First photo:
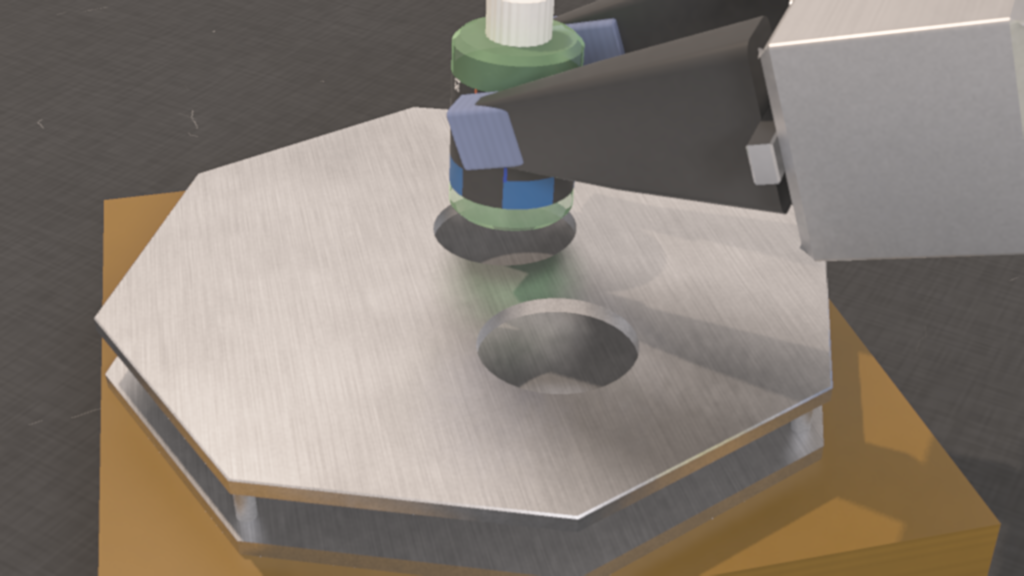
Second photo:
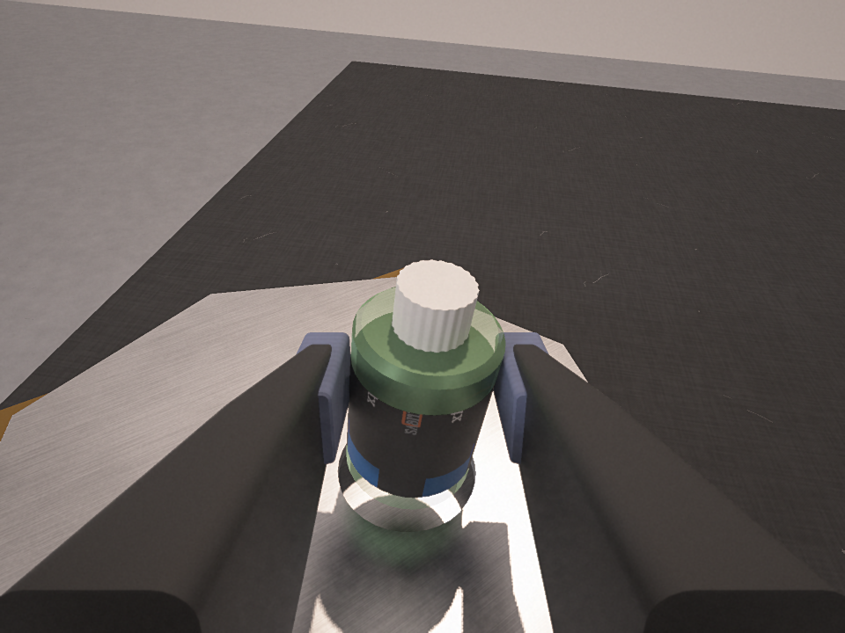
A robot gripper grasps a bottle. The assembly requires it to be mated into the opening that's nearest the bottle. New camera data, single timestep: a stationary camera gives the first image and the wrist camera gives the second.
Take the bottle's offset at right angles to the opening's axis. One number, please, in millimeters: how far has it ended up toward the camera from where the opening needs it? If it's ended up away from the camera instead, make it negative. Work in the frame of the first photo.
+0.9 mm
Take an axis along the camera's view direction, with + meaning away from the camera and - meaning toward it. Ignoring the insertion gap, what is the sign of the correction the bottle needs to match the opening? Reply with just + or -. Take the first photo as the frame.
+
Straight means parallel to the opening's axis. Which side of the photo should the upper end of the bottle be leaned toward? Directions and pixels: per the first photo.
The left.
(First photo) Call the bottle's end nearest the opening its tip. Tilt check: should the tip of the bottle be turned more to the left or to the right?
right
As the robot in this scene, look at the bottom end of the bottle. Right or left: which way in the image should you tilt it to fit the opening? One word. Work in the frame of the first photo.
right
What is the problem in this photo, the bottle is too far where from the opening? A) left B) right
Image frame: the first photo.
B
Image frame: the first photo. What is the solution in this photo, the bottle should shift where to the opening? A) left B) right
A
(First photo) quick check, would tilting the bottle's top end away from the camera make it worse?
yes
